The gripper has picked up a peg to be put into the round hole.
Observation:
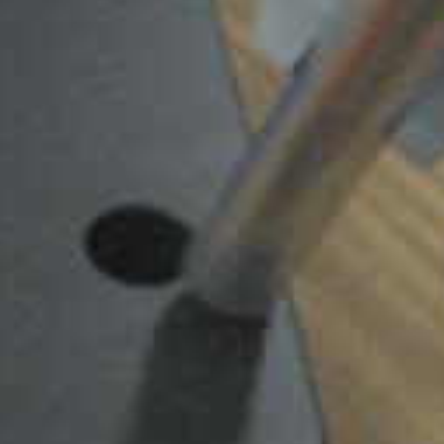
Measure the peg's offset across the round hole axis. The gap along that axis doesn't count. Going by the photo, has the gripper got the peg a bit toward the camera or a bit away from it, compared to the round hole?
A bit toward the camera, 5.2 mm.
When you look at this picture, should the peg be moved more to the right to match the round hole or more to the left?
left
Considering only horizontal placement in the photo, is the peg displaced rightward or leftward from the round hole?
It's displaced rightward.
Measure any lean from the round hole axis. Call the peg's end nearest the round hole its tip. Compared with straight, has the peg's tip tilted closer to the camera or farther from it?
Closer to the camera.
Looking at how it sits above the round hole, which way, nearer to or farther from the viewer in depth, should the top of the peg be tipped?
Toward the viewer
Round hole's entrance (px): (142, 244)
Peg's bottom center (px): (225, 284)
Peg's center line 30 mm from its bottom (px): (383, 43)
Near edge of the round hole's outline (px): (134, 283)
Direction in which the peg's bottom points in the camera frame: [-0.34, 0.62, 0.70]
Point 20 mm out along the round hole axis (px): (162, 83)
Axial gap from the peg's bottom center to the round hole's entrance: 1.4 mm
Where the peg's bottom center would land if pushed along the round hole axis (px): (223, 294)
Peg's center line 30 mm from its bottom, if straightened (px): (275, 25)
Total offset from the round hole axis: 10.1 mm
